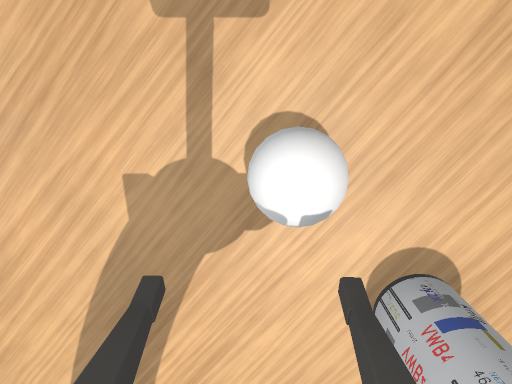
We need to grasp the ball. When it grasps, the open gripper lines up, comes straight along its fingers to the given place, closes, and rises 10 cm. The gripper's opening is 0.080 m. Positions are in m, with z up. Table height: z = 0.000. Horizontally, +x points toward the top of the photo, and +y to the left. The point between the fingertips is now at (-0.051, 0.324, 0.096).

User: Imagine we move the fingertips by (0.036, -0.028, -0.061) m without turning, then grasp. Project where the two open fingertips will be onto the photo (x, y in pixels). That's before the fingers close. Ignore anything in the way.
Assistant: (234, 179) and (367, 179)

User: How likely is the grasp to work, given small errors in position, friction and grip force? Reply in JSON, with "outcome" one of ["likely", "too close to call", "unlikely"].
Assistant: {"outcome": "likely"}
